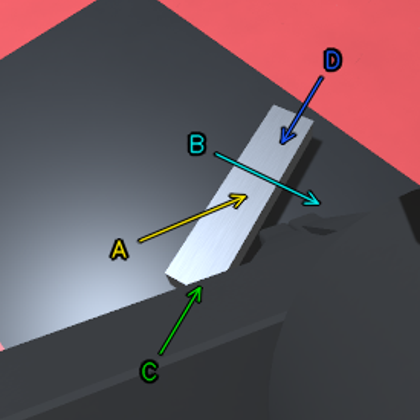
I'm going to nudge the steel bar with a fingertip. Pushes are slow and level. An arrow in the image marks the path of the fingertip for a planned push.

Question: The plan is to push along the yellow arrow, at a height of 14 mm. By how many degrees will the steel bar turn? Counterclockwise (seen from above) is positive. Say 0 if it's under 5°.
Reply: 24
